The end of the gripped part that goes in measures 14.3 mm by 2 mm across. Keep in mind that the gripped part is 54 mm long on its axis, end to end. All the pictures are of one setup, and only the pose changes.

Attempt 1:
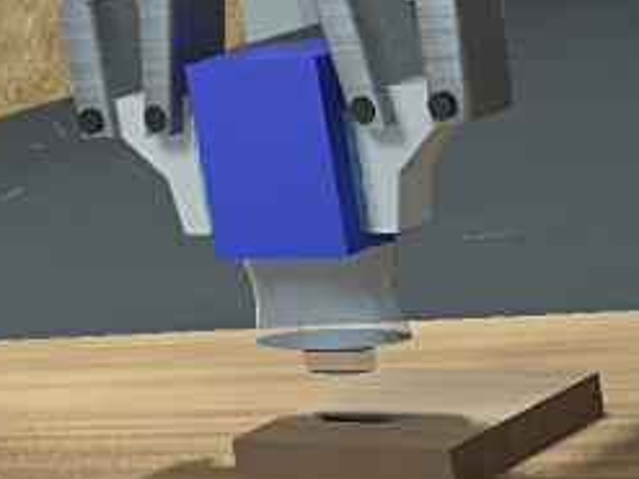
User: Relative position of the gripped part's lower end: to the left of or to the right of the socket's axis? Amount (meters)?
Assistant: left, 0.0022 m

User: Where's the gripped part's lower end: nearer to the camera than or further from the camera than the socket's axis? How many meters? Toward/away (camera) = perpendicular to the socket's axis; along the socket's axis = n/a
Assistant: further, 0.0019 m
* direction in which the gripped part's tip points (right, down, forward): [0.17, 0.98, 0.10]

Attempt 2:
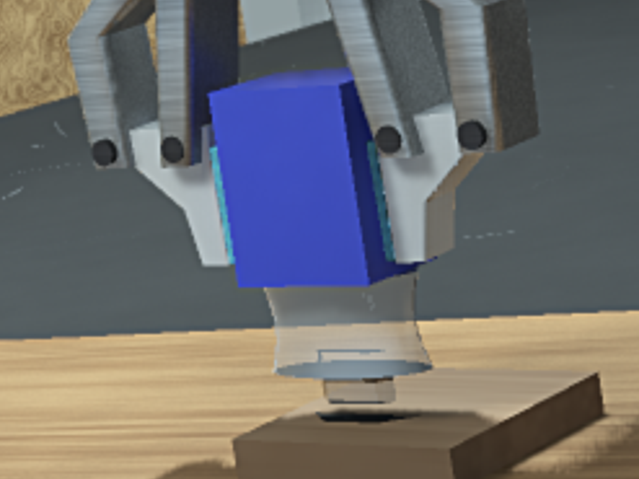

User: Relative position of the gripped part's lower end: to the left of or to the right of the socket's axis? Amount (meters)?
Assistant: right, 0.0001 m

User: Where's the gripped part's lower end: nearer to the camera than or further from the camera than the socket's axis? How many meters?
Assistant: 0.0000 m
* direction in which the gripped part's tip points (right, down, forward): [0.16, 0.98, 0.08]

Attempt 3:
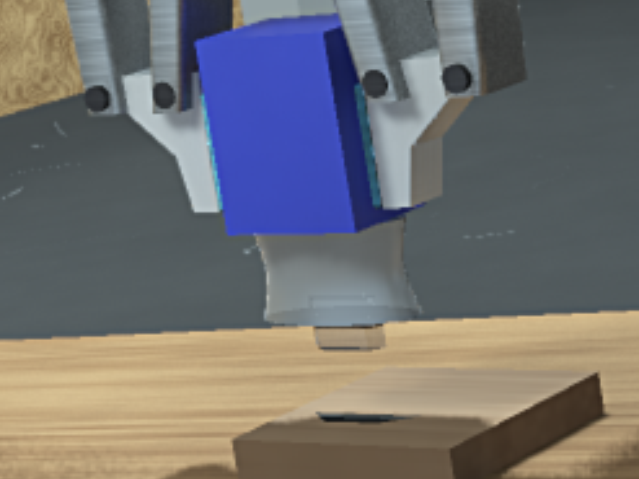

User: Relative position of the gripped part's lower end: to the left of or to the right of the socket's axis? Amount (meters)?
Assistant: 0.0000 m

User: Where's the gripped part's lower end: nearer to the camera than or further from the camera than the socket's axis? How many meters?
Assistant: 0.0000 m
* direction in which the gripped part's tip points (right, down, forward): [0.17, 0.98, 0.10]

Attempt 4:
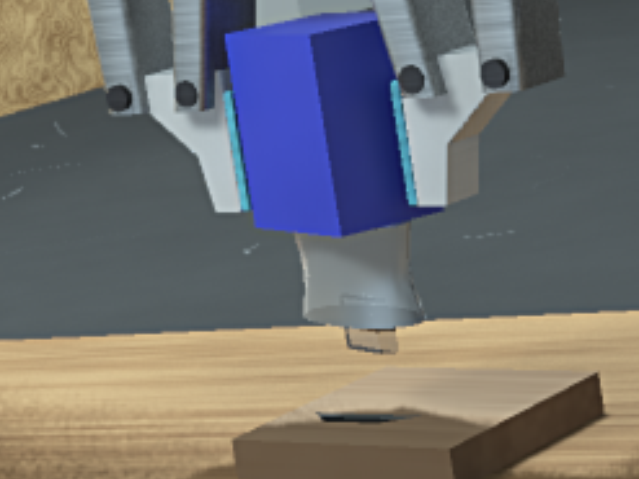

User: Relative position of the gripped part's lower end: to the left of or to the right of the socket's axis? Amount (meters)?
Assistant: right, 0.0034 m

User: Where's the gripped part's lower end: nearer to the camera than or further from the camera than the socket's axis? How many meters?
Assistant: nearer, 0.0027 m
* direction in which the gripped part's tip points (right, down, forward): [0.16, 0.98, 0.09]

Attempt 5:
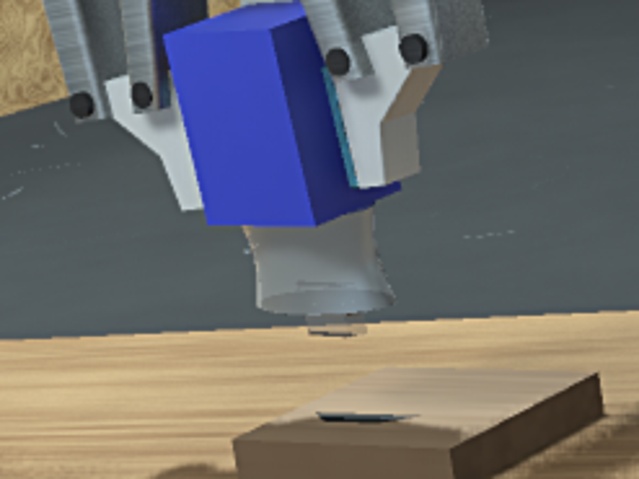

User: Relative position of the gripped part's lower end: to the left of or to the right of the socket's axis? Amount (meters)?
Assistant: left, 0.0019 m

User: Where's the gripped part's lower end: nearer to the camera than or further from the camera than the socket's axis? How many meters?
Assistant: nearer, 0.0002 m
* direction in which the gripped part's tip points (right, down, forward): [0.24, 0.96, 0.13]

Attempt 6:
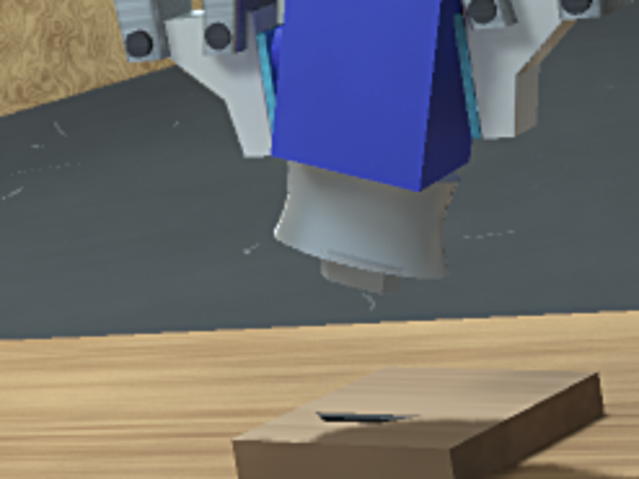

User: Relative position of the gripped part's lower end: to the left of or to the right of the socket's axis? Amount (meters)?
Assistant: right, 0.0031 m

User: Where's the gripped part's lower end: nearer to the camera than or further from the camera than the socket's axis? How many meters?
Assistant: nearer, 0.0028 m
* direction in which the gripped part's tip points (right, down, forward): [-0.07, 0.96, 0.28]

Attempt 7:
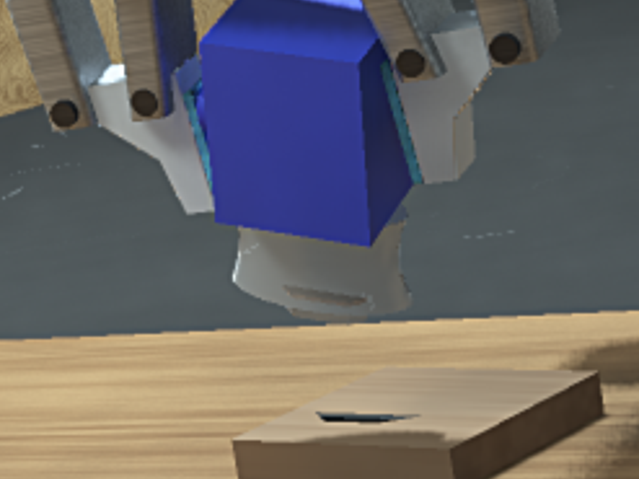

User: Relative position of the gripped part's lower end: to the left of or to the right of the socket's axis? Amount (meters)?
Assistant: left, 0.0030 m

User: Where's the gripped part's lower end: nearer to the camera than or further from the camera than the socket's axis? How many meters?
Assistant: nearer, 0.0055 m
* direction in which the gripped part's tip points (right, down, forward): [0.11, 0.88, 0.46]

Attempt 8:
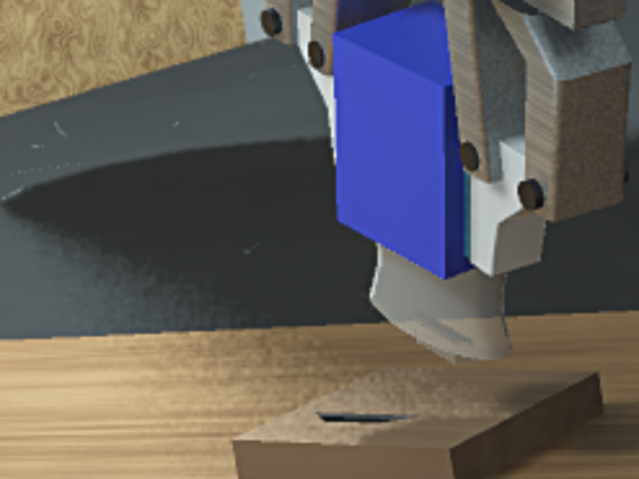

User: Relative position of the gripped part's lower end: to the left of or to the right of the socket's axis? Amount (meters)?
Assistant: right, 0.0146 m

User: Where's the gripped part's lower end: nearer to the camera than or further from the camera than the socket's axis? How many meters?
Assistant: nearer, 0.0109 m
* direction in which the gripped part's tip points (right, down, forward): [0.07, 0.91, 0.40]
